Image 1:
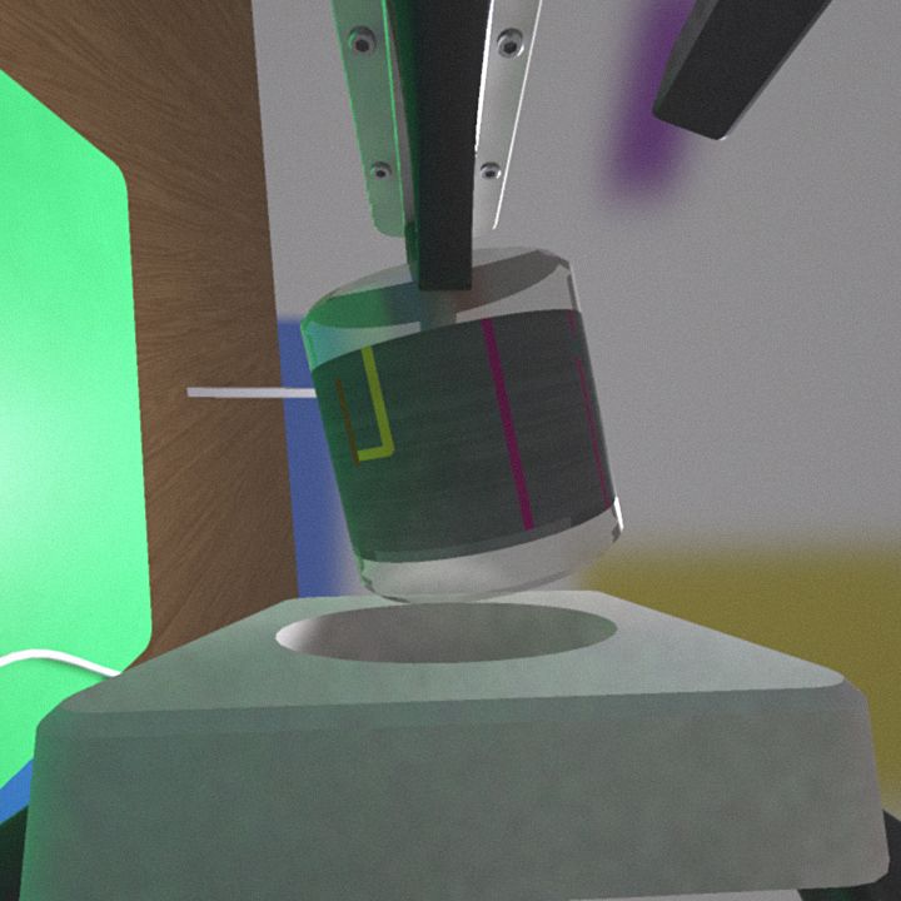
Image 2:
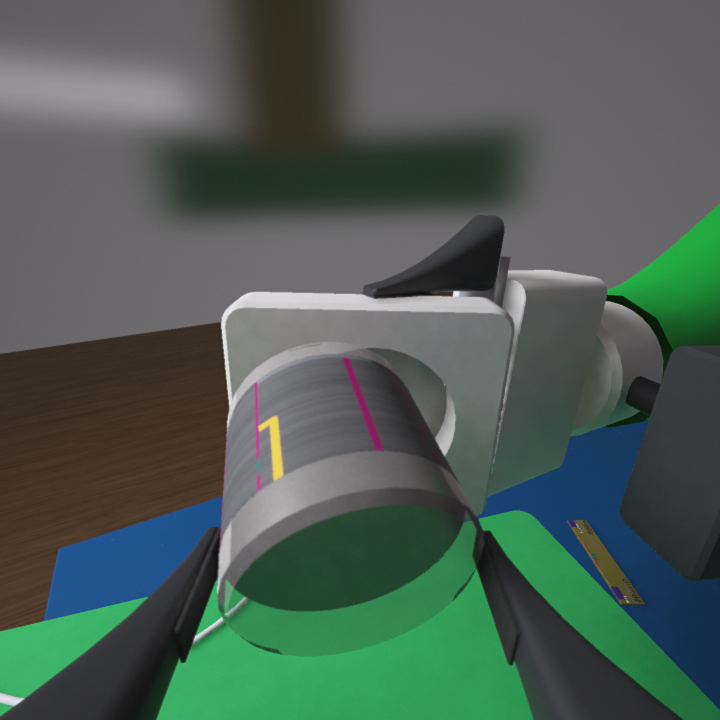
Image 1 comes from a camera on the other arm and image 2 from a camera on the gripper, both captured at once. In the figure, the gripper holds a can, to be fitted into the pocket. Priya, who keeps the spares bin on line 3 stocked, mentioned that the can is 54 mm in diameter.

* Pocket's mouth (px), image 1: (447, 623)
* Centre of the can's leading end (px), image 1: (490, 553)
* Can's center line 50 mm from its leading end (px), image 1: (439, 315)
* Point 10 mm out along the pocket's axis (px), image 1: (446, 564)
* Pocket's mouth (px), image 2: (372, 426)
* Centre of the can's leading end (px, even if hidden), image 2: (321, 416)
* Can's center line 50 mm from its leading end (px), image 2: (356, 571)
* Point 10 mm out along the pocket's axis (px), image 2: (373, 442)
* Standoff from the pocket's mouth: 11.1 mm
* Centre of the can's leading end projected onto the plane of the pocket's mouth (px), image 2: (323, 400)
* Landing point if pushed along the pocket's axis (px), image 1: (492, 608)
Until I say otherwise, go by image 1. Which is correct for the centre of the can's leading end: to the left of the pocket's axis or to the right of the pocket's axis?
Right
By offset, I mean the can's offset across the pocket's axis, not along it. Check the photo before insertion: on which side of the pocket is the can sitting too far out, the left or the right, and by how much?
The right, 8.5 mm
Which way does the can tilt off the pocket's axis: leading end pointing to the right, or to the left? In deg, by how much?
Right, 10.6 degrees
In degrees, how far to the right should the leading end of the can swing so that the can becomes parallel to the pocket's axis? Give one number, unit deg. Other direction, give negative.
-10.6
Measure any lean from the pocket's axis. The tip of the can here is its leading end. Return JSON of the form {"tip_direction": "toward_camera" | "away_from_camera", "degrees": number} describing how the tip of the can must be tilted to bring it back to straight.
{"tip_direction": "toward_camera", "degrees": 13.9}
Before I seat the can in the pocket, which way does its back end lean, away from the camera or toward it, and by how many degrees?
Toward the camera, by 13.9 degrees.
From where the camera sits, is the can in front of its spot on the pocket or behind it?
behind
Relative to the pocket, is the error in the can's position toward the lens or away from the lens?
Away from the lens
